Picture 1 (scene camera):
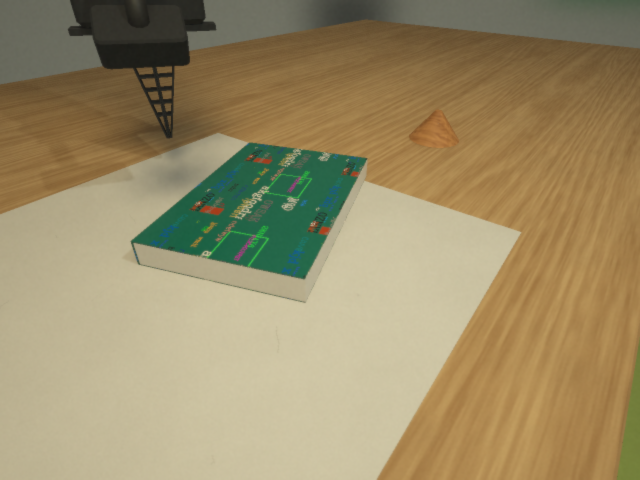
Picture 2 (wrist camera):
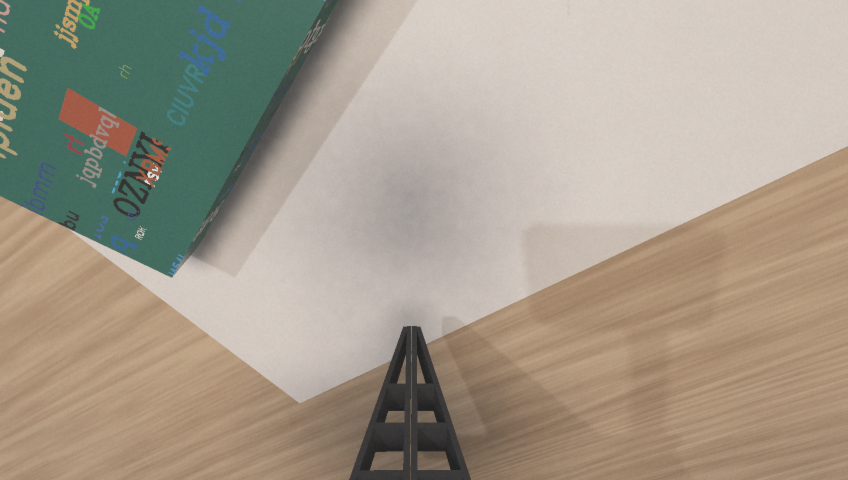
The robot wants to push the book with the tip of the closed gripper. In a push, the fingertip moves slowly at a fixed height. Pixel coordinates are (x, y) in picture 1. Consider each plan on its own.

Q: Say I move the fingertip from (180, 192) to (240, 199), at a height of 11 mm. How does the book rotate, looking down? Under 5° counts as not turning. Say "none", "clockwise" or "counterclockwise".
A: none

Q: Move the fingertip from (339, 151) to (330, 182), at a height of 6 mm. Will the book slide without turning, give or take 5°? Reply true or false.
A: false

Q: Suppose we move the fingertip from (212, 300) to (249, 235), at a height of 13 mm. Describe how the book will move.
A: It slides along with almost no turn.
